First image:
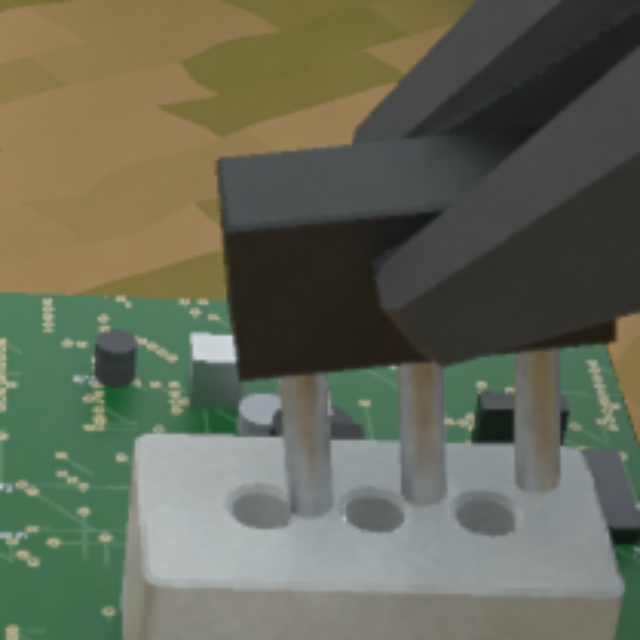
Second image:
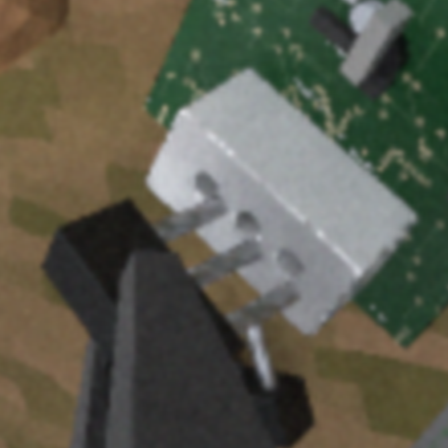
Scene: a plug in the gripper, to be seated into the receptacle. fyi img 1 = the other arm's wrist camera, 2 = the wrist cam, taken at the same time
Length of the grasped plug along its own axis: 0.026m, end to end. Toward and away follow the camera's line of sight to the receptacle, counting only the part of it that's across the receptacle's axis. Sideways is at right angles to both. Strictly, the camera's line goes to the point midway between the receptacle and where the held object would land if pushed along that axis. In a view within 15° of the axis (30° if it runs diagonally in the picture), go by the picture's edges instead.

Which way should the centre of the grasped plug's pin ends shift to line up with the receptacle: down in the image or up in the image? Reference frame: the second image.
up

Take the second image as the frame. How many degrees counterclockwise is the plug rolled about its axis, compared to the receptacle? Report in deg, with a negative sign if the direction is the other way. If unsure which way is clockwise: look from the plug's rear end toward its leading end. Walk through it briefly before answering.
Across its leading end, its midline runs from (213, 198) to (298, 300)
Matched to the receptacle, that would run from (213, 197) to (298, 300)
So it's rolled about 1° counterclockwise
=> 1

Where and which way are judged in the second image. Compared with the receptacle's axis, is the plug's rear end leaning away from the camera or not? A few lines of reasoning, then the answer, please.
Leading end at (255, 248)
20 mm back along its center line: (140, 306)
If it were straight, that would be at (156, 324)
The difference has a component of 3.2 px away from the camera
At about 4.46 px/mm, that's 3.2 / 4.46 = 0.7 mm
Its rear end leans asin(0.7 / 20) = 2° that way, so its leading end points towards the camera
=> yes

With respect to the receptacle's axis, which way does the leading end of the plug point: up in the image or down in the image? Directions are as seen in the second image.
down

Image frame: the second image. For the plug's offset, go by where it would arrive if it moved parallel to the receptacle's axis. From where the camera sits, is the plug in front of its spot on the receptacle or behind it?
in front

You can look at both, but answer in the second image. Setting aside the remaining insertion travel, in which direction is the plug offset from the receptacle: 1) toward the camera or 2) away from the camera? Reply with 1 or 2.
1
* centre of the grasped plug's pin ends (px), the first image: (424, 492)
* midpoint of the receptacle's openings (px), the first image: (375, 509)
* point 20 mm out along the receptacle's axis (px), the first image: (412, 268)
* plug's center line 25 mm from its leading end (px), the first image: (414, 184)
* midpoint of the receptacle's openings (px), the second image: (245, 226)
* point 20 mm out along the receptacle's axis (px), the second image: (147, 299)
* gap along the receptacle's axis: 1.7 mm
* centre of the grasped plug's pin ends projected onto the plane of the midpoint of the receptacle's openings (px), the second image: (262, 242)
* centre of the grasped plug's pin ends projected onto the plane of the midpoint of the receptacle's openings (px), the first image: (421, 511)
